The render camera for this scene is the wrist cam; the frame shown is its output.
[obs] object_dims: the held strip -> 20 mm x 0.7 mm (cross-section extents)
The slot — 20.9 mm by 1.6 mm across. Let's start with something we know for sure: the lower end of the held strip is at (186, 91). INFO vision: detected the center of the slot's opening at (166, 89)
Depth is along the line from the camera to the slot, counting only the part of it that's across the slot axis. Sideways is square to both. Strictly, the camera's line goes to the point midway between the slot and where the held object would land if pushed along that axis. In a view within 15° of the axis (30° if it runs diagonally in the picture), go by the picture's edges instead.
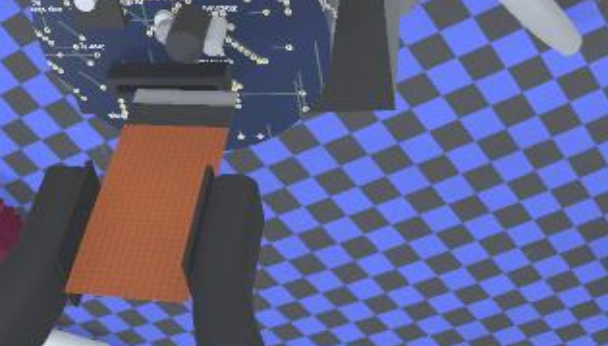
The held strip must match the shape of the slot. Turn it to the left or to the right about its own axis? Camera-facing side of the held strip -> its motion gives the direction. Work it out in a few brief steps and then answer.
Across its leading end, its midline runs from (138, 90) to (236, 92)
Matched to the slot, that would run from (138, 92) to (236, 91)
So it's rolled about 2° to the right
So: left
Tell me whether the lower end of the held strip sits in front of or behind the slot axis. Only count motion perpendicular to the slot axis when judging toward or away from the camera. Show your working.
Leading end at (186, 91), slot at (166, 89)
Gap along the axis ≈ 2.8 mm
Pushed straight in, it lands at (189, 82)
Its miss has a component of 14.4 px toward the viewer
Scale that way ≈ 3.75 px/mm
Offset = 14.4 / 3.75 = 3.8 mm
So: in front
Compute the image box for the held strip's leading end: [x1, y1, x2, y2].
[138, 89, 237, 94]
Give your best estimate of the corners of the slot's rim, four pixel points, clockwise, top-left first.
(115, 86), (216, 85), (217, 92), (117, 92)
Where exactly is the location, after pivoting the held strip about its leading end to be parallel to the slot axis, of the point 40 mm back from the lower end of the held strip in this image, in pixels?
(138, 251)
